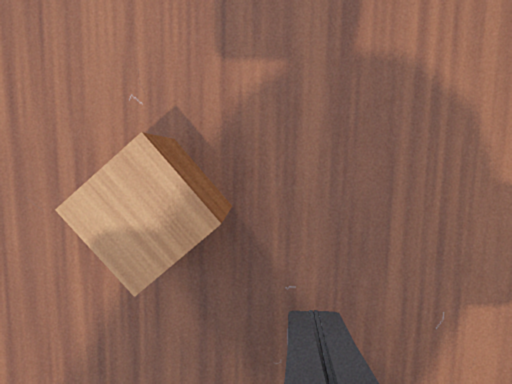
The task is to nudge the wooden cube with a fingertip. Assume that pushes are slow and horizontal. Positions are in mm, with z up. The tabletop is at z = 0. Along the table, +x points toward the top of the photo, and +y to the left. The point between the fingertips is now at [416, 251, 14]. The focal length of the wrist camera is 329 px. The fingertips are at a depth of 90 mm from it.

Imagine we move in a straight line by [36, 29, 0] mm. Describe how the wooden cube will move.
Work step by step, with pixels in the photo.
The push goes from [312, 316] to [203, 185].
In the photo, it goes mostly up.
The center of mass is at [156, 207].
The push's line passes right of the center of mass.
Pushing up, right of the center of mass, turns it counterclockwise.
Answer: It slides, and turns counterclockwise by about 30° (seen from above).
